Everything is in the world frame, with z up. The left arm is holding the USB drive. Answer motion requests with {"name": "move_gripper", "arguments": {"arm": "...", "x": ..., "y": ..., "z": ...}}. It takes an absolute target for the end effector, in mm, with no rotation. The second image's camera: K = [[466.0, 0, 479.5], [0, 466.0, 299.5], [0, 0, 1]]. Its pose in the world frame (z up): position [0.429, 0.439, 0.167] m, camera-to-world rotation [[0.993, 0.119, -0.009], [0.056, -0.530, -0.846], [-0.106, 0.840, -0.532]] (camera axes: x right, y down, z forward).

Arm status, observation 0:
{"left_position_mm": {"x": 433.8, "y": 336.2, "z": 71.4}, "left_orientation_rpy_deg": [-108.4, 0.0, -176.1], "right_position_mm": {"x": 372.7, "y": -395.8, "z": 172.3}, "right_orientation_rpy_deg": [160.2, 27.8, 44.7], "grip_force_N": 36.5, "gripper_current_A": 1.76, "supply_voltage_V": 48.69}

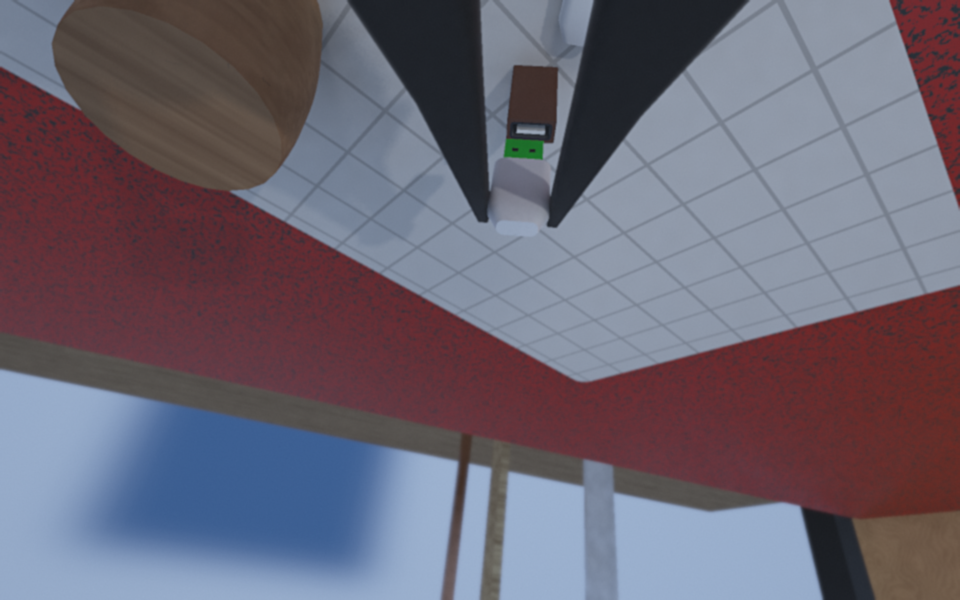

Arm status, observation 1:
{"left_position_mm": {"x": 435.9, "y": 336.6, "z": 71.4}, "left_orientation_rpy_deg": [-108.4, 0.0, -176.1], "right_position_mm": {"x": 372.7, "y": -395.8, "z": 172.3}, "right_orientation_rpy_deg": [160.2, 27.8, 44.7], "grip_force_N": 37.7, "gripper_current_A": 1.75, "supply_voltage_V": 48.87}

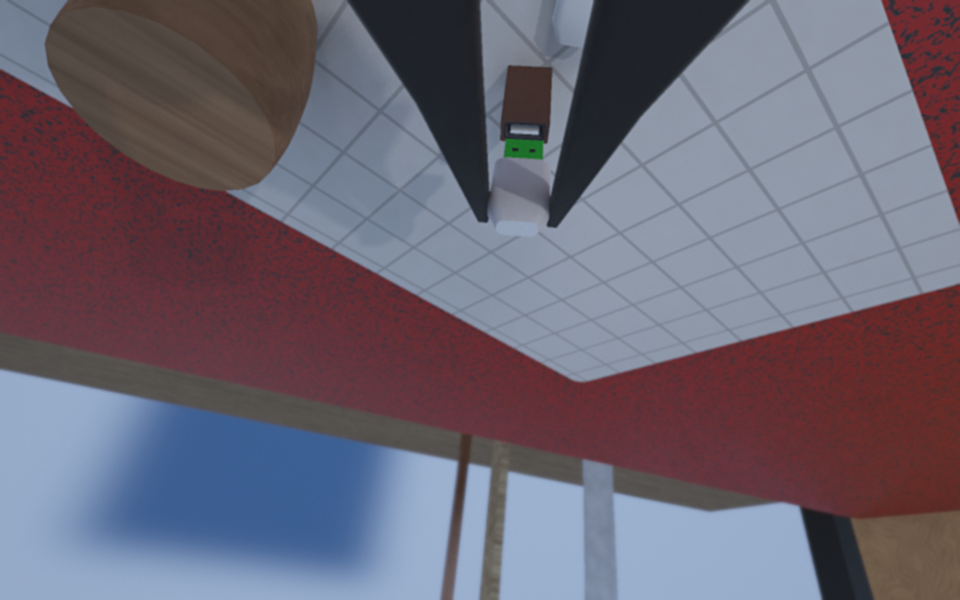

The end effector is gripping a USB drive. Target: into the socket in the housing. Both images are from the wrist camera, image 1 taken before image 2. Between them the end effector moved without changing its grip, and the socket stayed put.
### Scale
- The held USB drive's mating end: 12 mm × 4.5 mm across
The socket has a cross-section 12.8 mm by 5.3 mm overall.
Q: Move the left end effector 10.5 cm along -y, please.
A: {"name": "move_gripper", "arguments": {"arm": "left", "x": 435.9, "y": 231.6, "z": 71.4}}

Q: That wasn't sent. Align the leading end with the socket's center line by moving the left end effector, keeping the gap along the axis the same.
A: {"name": "move_gripper", "arguments": {"arm": "left", "x": 436.0, "y": 331.4, "z": 71.4}}
